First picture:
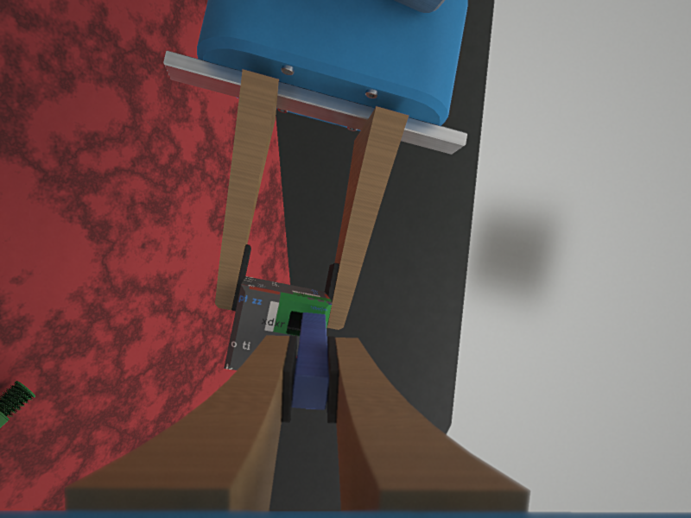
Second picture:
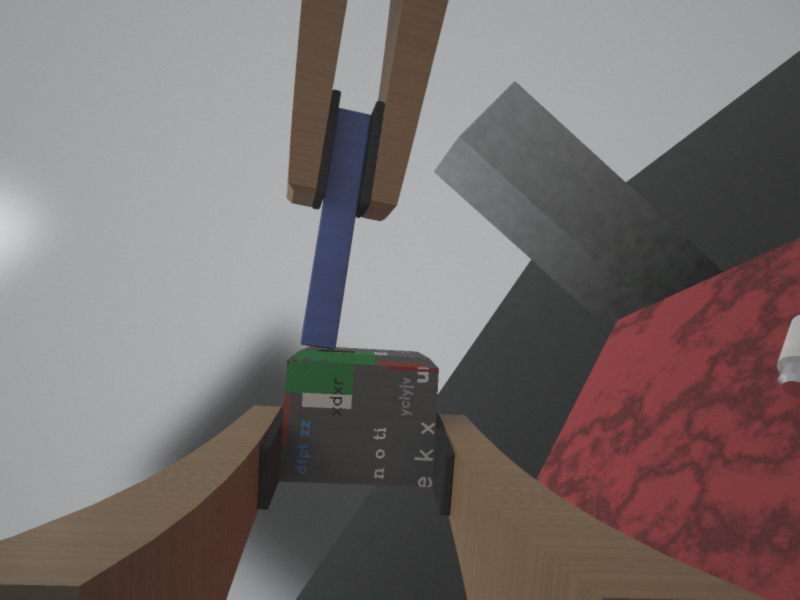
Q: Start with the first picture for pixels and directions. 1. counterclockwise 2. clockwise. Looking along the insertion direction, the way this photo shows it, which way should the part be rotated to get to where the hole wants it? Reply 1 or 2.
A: 2

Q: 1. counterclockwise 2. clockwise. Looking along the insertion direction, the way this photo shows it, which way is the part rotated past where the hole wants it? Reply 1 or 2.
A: 1

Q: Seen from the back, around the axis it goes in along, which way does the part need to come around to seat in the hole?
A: Clockwise

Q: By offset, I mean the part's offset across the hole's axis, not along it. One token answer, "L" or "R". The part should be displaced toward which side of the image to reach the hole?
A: L

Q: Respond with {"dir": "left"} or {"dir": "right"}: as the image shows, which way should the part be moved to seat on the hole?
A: {"dir": "left"}

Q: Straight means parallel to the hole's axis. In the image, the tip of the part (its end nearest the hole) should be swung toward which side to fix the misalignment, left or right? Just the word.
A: left

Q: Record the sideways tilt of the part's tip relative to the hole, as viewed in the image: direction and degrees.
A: Right, 5.7°

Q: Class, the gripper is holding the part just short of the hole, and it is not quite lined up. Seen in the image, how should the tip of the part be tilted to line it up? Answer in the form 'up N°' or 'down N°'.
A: down 3.4°

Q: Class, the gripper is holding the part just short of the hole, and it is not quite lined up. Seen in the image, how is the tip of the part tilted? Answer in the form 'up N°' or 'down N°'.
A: up 3.4°
